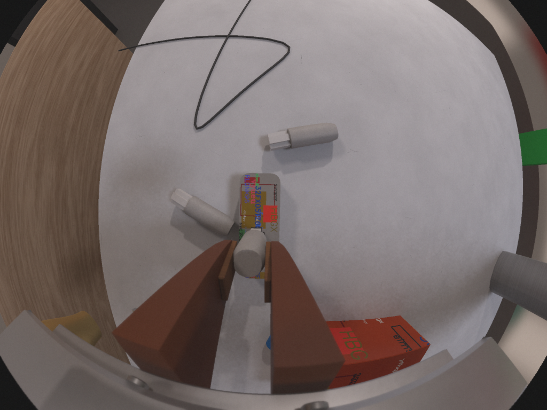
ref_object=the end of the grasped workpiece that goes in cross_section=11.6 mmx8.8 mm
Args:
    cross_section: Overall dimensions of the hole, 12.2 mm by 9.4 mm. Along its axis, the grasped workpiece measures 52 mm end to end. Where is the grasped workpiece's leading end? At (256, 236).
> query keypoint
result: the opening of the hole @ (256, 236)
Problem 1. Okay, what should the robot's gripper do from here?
It's lined up and straight, so guide it straight in.

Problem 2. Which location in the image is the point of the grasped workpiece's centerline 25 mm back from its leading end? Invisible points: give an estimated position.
(253, 246)

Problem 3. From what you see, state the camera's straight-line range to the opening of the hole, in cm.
13.2 cm

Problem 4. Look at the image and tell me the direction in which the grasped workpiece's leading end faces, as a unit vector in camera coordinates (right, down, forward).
[-0.02, -0.05, 1.00]

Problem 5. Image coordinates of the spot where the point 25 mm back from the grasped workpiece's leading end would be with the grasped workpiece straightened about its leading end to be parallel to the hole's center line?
(253, 246)

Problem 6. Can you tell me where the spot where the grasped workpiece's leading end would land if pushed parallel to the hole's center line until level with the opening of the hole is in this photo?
(256, 236)

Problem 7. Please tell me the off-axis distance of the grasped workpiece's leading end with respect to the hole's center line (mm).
0
